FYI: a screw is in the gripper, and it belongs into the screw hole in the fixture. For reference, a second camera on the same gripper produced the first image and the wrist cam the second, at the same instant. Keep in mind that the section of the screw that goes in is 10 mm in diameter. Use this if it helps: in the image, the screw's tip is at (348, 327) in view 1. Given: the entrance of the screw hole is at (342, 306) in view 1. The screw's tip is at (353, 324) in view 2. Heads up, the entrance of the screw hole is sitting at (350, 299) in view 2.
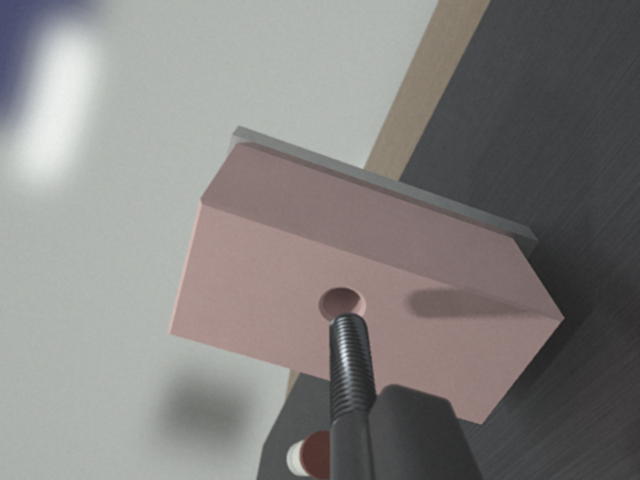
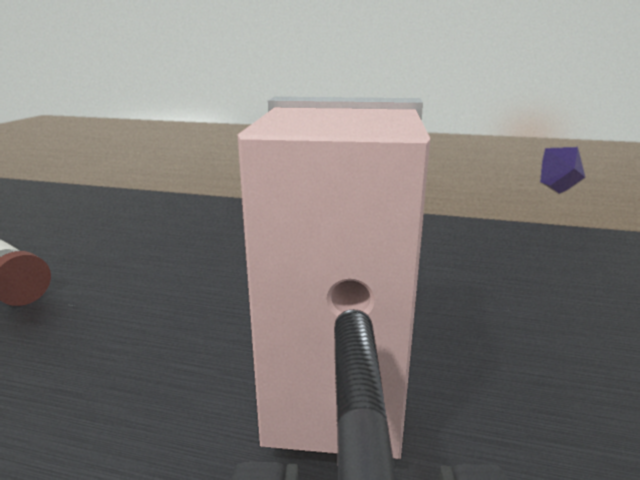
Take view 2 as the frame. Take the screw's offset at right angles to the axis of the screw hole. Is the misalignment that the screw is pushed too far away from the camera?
Yes
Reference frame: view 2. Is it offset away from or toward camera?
Away
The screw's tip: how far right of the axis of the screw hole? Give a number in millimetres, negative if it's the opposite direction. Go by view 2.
1.3
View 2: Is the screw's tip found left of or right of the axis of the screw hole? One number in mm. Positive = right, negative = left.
1.3
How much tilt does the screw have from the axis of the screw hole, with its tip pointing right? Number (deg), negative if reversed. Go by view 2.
-5.5
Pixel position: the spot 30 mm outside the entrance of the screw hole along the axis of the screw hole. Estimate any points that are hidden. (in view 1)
(341, 388)
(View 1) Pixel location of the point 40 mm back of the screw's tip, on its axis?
(357, 456)
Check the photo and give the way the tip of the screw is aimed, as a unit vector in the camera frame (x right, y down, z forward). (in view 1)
[0.01, -0.40, 0.91]
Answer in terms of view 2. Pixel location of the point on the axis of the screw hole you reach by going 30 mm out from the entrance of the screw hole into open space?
(343, 371)
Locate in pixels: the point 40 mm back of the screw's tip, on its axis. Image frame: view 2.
(364, 453)
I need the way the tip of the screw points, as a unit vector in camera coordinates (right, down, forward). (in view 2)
[0.01, -0.40, 0.91]
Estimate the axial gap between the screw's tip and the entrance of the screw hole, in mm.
10.1 mm
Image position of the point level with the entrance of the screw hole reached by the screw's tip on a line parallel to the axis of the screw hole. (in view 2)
(354, 303)
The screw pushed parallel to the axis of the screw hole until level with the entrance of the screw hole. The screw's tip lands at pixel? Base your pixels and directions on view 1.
(348, 303)
